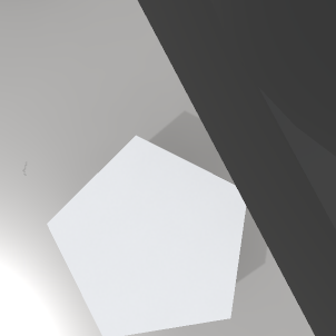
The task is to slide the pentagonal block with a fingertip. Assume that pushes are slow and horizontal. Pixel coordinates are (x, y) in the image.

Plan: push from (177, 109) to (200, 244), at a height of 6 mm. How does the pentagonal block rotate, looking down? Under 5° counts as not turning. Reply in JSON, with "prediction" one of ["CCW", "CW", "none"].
{"prediction": "CW"}
